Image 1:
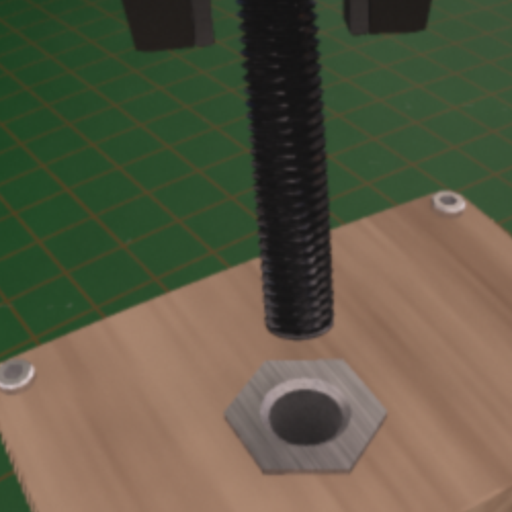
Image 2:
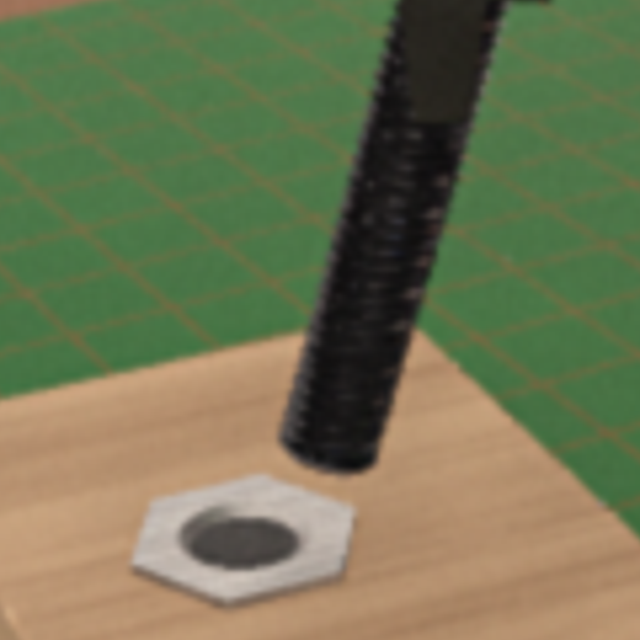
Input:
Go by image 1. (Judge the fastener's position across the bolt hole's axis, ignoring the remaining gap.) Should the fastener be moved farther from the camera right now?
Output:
No

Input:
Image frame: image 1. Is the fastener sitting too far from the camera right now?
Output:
Yes

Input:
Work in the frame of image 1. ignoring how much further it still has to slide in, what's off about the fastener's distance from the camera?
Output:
it's too far

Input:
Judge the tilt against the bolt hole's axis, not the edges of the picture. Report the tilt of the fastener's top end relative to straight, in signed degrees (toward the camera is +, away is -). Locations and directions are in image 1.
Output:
-15°

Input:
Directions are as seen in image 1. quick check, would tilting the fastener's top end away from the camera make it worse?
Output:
yes

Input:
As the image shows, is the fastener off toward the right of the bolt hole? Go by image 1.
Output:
No

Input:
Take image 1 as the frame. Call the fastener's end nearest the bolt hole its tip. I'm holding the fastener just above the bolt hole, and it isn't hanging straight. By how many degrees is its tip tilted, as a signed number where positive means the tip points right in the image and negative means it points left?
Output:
2°
